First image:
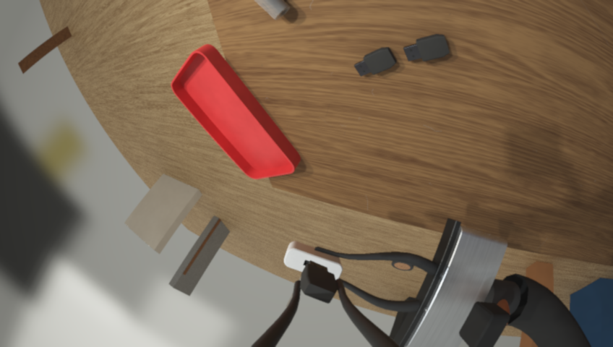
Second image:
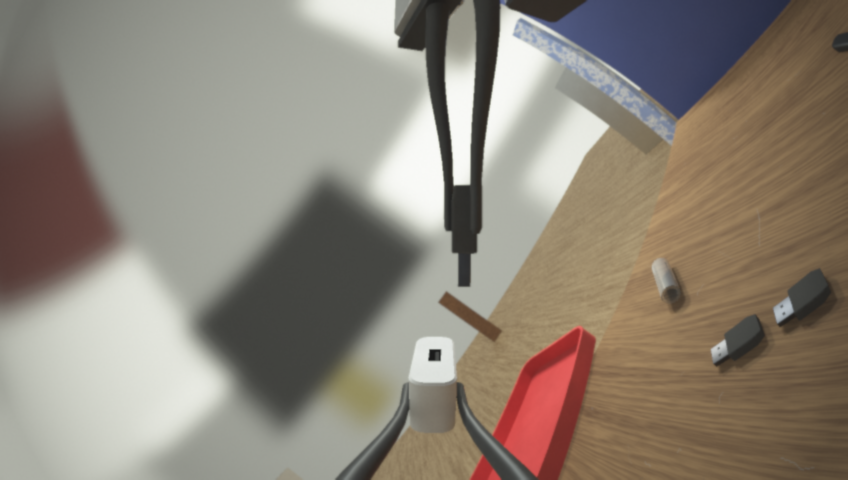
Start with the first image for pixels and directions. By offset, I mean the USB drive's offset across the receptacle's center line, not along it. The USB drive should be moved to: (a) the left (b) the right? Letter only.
a

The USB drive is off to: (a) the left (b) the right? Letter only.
b

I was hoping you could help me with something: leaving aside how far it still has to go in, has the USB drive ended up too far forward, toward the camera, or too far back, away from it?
forward

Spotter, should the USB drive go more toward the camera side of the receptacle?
No

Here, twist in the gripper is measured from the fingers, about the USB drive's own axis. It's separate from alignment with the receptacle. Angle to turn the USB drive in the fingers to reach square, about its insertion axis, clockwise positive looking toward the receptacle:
-28°
